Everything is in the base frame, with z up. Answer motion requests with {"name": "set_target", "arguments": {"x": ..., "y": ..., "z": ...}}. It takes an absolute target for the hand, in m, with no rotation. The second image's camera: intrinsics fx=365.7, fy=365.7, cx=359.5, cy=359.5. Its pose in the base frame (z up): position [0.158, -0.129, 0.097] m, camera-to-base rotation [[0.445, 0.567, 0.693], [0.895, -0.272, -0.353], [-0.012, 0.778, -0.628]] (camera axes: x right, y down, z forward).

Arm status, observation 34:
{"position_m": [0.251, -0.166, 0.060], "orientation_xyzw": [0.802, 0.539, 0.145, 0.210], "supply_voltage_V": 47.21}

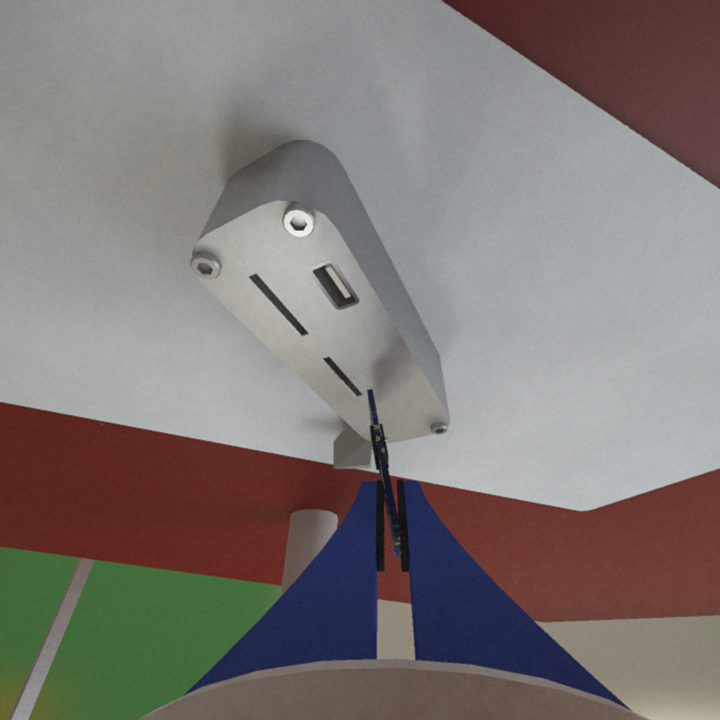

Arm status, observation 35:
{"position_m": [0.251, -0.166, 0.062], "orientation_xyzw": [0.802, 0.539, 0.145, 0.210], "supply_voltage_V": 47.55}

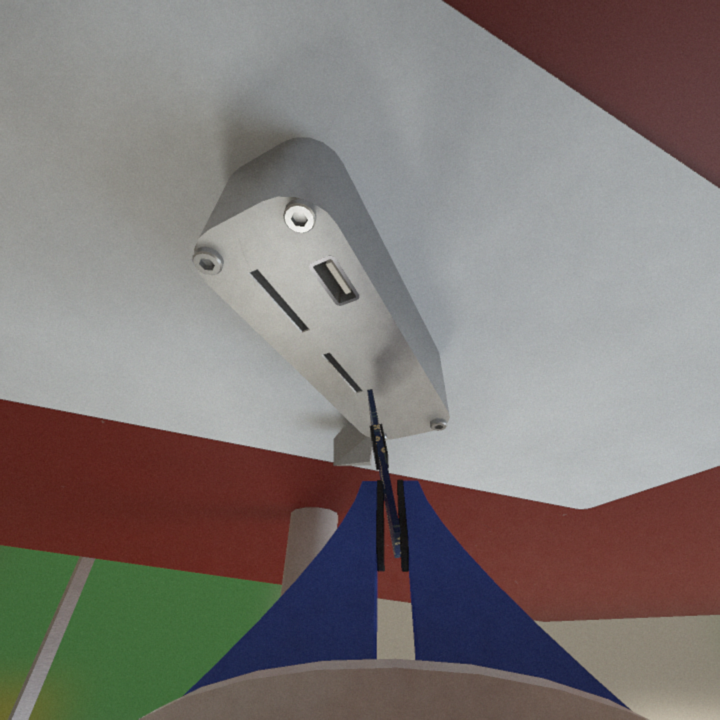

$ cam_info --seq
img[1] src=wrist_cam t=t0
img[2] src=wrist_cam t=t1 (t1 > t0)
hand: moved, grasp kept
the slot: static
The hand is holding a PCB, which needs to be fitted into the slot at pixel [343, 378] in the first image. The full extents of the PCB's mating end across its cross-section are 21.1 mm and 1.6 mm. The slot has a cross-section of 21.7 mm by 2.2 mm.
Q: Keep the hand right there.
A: {"name": "set_target", "arguments": {"x": 0.251, "y": -0.166, "z": 0.062}}
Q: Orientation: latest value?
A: [0.802, 0.539, 0.145, 0.210]
